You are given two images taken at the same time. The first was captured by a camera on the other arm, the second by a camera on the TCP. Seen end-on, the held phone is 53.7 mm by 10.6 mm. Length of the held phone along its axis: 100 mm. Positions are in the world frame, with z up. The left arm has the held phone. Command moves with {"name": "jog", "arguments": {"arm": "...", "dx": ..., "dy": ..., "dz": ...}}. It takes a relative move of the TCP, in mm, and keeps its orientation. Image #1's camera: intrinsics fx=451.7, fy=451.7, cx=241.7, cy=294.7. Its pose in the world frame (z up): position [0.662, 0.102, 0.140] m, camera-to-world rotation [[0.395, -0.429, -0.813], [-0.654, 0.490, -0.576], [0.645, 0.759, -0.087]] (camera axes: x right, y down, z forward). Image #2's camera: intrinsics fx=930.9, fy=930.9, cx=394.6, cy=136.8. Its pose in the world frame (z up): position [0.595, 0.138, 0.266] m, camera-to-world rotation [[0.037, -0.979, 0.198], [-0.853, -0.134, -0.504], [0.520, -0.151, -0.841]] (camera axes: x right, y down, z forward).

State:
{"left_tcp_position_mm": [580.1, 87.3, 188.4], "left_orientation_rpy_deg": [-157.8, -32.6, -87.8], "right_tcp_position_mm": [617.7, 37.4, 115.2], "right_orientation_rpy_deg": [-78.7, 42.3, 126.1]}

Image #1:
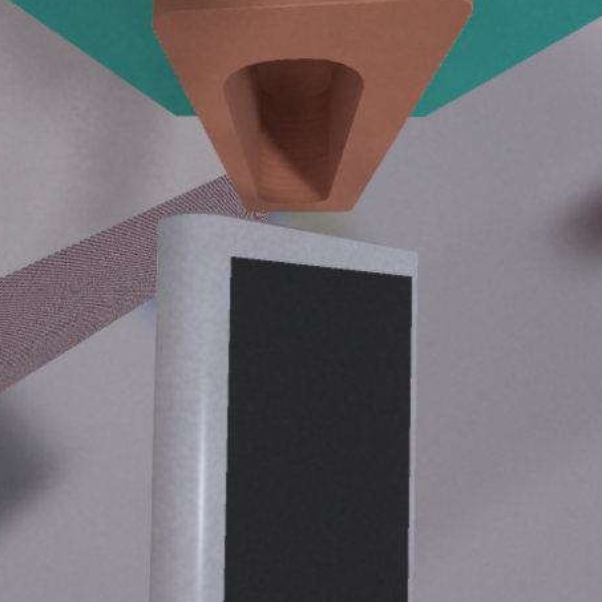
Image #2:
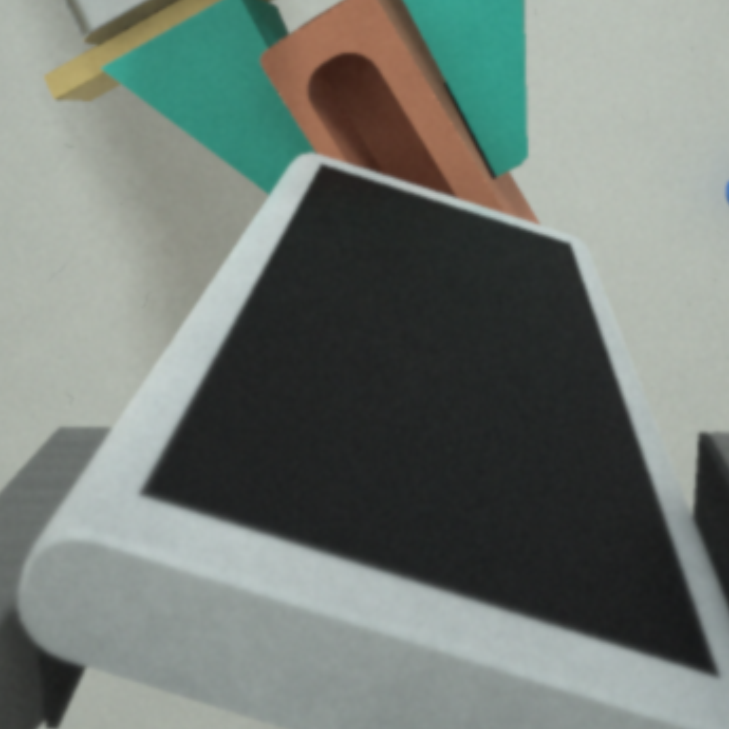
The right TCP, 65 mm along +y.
{"name": "jog", "arguments": {"arm": "right", "dx": 0.0, "dy": 65.0, "dz": 0.0}}
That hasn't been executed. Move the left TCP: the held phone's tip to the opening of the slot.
{"name": "jog", "arguments": {"arm": "left", "dx": 6.1, "dy": -1.0, "dz": -10.4}}
